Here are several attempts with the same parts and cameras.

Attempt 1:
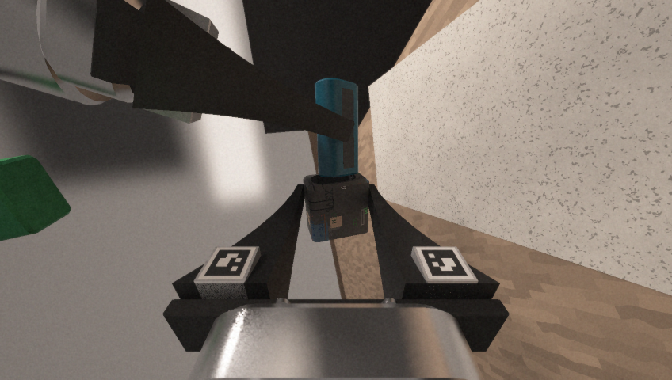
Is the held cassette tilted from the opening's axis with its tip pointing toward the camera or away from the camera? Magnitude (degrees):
Toward, 11.8 degrees
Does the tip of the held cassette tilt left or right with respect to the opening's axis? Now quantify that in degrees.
Left, 1.0 degrees
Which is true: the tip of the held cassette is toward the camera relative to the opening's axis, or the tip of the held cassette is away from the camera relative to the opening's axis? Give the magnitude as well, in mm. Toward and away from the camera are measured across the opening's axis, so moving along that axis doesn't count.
Toward, 2.9 mm
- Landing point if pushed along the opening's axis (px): (339, 178)
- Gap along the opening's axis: 2.8 mm

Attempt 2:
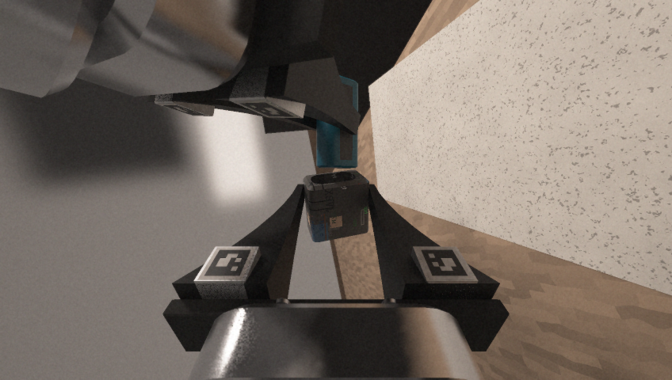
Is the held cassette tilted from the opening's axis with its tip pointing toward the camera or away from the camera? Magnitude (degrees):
Toward, 18.5 degrees
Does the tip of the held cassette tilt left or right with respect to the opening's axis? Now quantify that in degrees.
Left, 2.5 degrees
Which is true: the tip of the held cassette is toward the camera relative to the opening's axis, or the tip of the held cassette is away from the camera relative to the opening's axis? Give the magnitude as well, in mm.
Away, 1.0 mm
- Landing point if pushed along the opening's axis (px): (337, 176)
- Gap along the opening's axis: 6.4 mm

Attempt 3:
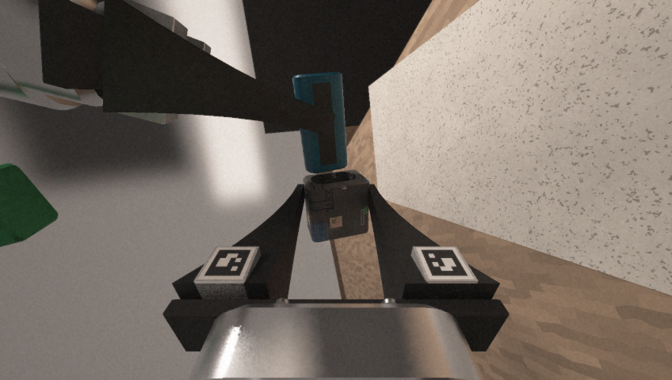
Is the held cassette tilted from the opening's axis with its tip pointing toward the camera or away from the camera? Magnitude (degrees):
Away, 2.2 degrees
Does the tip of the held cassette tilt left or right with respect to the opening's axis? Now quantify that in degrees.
Right, 2.5 degrees
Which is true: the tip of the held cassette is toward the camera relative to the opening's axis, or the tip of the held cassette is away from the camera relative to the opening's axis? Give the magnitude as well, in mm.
Away, 2.4 mm
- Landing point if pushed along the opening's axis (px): (327, 176)
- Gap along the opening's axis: 6.7 mm

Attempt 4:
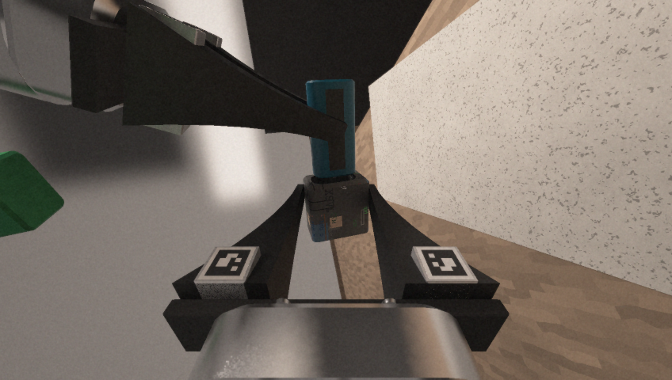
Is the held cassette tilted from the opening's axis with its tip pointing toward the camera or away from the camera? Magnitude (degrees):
Toward, 0.1 degrees
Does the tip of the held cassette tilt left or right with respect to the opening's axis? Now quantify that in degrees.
Right, 0.2 degrees
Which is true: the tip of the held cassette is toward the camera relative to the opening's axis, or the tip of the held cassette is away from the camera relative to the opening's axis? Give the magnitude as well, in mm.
Away, 0.4 mm
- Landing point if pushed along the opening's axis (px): (334, 177)
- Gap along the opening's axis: 2.9 mm
